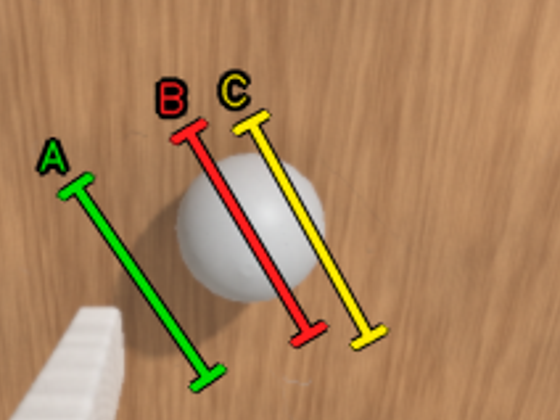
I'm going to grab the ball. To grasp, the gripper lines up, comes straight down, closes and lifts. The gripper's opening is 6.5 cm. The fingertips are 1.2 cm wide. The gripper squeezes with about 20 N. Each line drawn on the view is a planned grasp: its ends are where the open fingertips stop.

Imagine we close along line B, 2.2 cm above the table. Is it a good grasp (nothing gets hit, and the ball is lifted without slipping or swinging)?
Yes.
